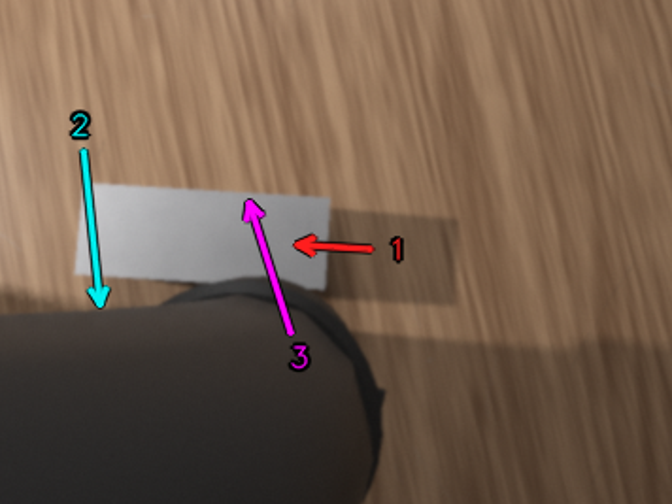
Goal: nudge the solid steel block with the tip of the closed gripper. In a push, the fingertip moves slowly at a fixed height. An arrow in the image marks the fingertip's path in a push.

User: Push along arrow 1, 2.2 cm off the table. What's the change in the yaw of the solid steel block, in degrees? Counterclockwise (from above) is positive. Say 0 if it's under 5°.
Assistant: 0
